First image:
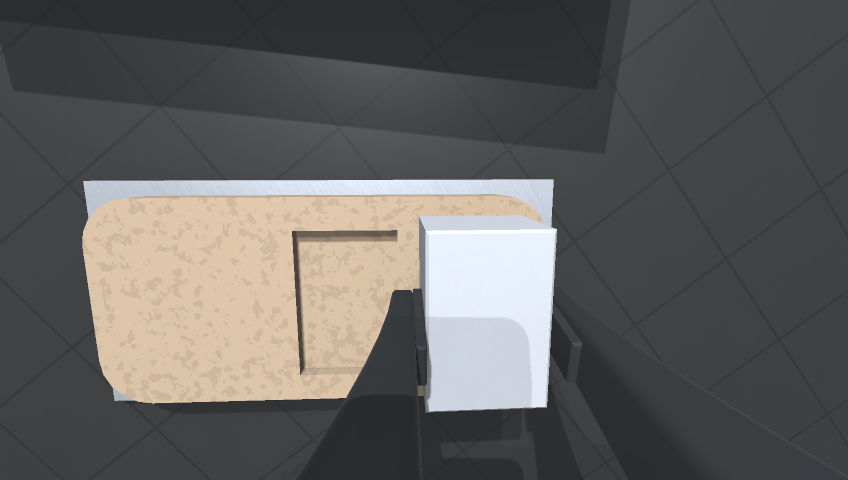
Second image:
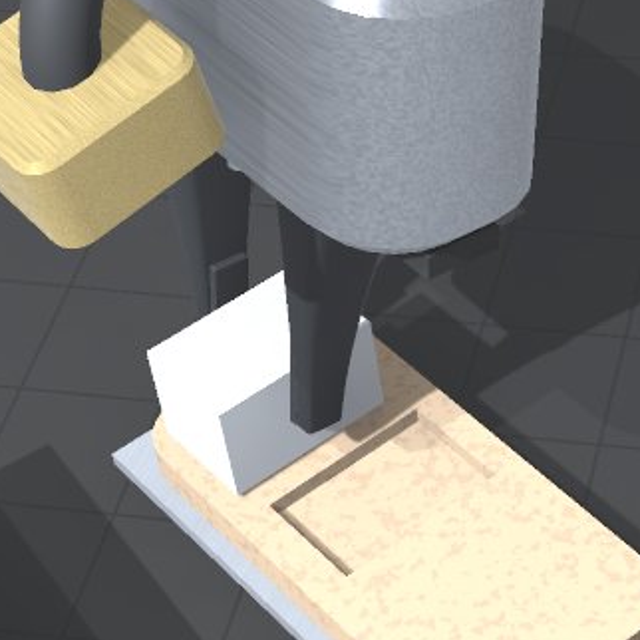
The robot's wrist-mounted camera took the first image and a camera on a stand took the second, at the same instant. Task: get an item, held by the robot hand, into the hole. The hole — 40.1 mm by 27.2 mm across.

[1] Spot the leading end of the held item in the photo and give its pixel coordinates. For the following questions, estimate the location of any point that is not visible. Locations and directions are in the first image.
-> (468, 288)

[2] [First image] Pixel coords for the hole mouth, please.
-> (347, 304)

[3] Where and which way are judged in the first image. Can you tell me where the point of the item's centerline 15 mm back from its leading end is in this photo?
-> (479, 307)

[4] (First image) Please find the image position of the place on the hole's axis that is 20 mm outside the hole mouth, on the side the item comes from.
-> (335, 334)

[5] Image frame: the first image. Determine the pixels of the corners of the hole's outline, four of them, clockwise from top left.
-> (291, 231), (397, 230), (399, 372), (300, 375)

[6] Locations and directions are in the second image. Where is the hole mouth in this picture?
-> (382, 489)

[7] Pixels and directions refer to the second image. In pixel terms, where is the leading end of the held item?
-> (276, 418)

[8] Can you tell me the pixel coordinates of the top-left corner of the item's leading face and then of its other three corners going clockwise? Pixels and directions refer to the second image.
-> (171, 433), (312, 346), (380, 403), (239, 495)

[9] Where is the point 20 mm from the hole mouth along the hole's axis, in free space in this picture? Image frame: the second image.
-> (371, 426)

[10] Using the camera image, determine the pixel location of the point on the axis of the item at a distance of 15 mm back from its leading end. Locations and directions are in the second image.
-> (266, 370)

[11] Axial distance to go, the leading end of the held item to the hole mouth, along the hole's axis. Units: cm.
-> 0.05 cm

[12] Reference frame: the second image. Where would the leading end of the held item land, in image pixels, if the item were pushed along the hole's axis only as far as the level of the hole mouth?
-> (277, 420)

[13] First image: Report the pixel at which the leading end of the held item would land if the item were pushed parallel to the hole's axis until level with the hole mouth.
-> (468, 287)

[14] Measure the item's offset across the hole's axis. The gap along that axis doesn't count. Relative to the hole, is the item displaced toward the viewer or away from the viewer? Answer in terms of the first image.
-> Toward the viewer

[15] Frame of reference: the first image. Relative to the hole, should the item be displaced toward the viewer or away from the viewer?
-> Away from the viewer

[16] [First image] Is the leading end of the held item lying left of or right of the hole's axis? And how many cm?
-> 3.26 cm right
